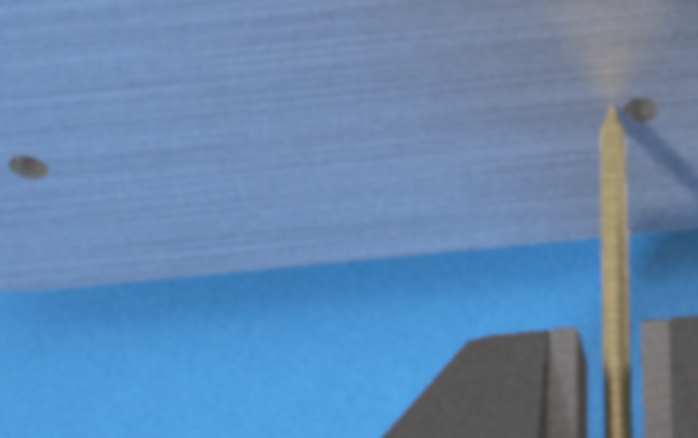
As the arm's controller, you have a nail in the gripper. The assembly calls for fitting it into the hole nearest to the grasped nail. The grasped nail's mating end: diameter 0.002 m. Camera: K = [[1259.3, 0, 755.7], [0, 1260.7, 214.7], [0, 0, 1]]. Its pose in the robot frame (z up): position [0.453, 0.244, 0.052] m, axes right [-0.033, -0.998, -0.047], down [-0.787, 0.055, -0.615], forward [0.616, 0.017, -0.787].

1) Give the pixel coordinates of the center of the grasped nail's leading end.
(611,106)
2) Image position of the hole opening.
(642,110)
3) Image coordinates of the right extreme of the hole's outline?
(660,110)
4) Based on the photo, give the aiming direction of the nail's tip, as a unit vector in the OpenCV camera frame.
[-0.09, -0.78, 0.62]
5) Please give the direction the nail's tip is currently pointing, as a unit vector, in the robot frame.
[1.00, 0.05, -0.01]
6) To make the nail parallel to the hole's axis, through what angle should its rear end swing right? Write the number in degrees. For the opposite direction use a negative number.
0
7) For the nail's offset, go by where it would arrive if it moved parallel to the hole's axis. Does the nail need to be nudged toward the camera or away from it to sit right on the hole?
Away from it
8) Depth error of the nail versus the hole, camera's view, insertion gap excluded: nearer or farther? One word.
nearer
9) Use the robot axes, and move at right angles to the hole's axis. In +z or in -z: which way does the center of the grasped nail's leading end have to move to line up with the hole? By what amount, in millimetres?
0.9 mm -z
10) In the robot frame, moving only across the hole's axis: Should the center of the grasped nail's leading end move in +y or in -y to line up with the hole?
-y
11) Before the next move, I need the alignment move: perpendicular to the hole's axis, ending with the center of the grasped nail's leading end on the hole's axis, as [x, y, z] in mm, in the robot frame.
[0.1, -2.3, -0.9]
